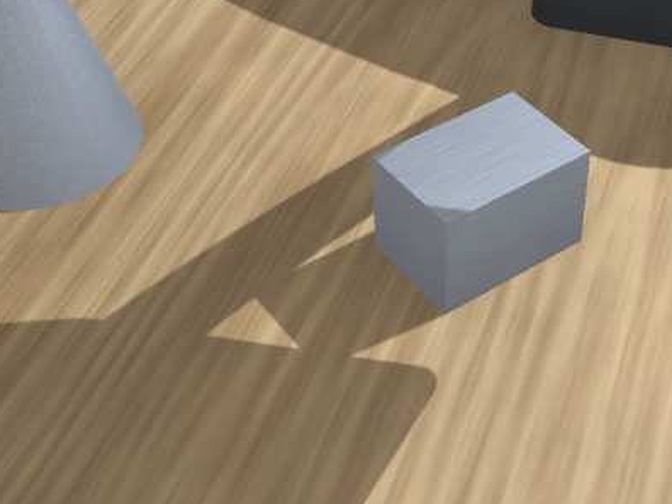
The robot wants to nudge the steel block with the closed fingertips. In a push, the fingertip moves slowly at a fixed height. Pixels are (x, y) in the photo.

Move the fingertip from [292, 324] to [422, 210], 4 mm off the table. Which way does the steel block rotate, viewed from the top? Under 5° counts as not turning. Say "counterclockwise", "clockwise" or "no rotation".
clockwise
